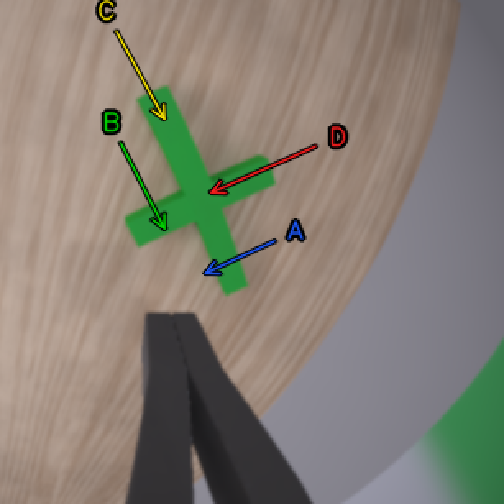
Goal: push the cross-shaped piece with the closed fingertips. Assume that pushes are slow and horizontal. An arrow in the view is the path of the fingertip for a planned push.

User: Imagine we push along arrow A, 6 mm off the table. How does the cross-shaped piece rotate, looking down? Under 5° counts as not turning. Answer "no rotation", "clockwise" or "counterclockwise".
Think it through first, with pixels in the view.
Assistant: The push goes from [274, 240] to [205, 273].
In the view, it goes mostly left.
The center of mass is at [201, 198].
The push's line passes below the center of mass.
Pushing left, below the center of mass, turns it clockwise.
Answer: clockwise
